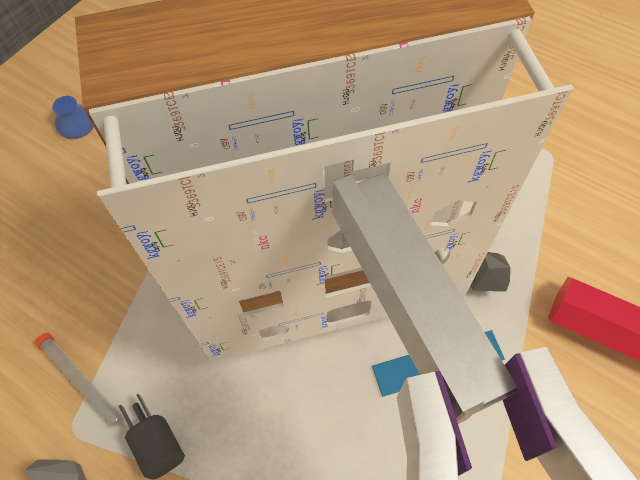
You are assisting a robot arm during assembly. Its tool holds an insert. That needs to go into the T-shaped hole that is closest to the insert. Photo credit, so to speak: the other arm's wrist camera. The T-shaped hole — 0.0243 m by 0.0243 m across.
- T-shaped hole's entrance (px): (356, 178)
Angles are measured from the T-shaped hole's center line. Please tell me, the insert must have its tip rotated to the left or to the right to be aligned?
To the right.
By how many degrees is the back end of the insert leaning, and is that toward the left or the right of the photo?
9.7°, toward the right.
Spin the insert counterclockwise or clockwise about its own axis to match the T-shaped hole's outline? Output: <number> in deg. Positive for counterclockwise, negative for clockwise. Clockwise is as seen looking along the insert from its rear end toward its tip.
+1.7
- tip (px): (357, 186)
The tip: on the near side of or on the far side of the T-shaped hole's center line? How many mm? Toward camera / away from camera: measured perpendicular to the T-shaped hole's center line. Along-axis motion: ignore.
far side, 0.8 mm
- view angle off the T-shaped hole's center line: 58.2 degrees
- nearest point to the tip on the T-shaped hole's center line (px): (358, 185)
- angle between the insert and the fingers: 12.0 degrees
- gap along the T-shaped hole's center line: 2.8 mm
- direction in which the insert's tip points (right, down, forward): [-0.42, -0.80, 0.43]
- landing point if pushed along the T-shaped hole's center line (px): (355, 180)
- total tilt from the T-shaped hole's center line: 9.9 degrees
